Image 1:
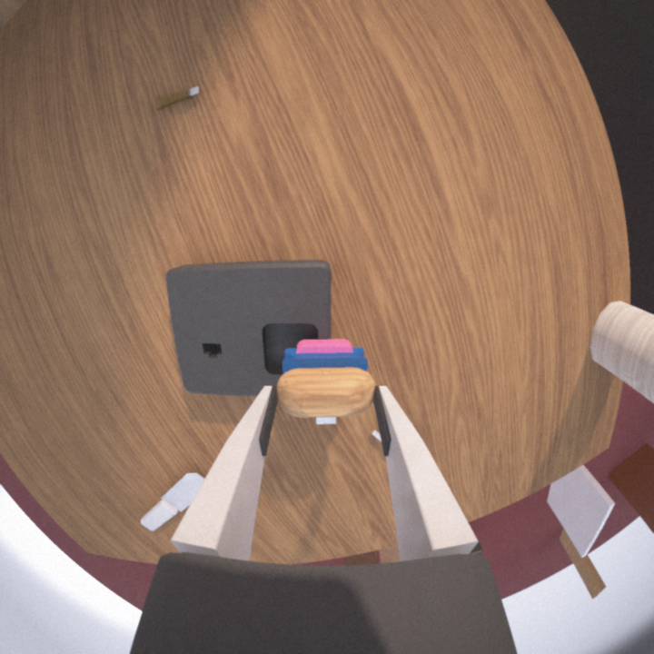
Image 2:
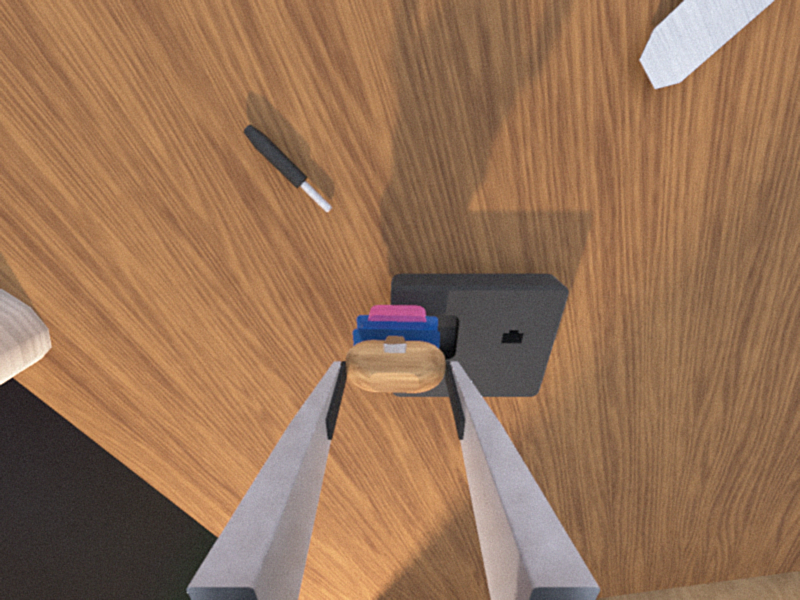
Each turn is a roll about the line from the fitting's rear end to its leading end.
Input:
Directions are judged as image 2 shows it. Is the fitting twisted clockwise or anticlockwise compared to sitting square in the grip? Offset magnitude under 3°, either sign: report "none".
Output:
none
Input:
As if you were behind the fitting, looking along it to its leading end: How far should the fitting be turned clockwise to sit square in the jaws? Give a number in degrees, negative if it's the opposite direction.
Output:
0
